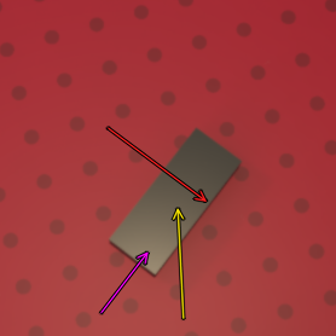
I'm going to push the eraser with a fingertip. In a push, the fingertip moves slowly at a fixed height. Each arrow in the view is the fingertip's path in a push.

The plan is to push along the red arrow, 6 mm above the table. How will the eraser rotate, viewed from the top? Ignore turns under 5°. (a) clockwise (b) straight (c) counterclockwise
a
